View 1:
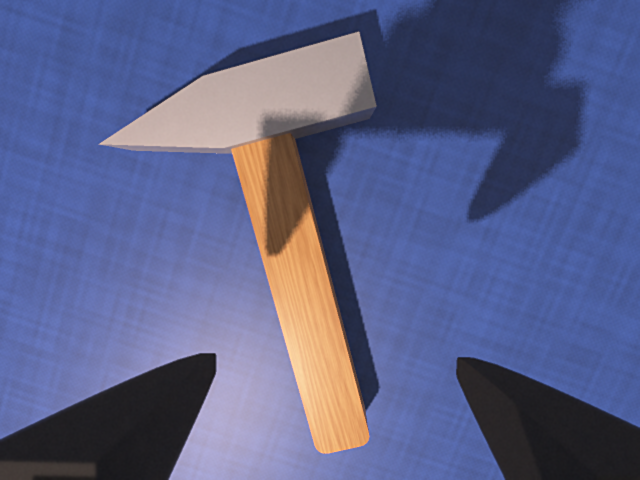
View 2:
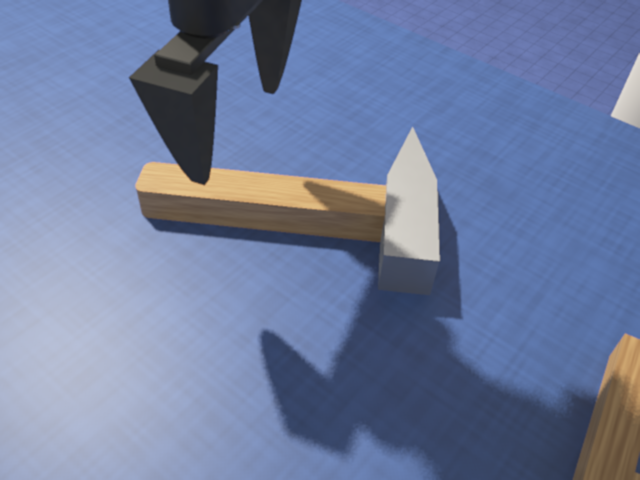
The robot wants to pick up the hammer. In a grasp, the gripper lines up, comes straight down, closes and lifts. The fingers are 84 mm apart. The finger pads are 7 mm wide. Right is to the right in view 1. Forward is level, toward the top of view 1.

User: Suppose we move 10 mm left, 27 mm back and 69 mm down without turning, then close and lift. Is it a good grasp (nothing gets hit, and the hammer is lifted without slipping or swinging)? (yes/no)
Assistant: no

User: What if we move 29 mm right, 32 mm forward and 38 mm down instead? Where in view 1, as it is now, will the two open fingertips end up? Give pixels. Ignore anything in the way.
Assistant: [304, 255] and [499, 257]

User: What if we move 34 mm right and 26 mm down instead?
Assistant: [316, 335] and [520, 338]

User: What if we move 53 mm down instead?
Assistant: [247, 313] and [421, 316]

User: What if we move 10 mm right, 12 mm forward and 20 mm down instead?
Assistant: [254, 312] and [467, 315]

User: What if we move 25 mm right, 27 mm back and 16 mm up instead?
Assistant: [282, 465] and [547, 471]

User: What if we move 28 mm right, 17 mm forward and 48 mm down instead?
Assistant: [305, 282] and [487, 284]

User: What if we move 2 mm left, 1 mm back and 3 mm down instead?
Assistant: [214, 362] and [449, 366]
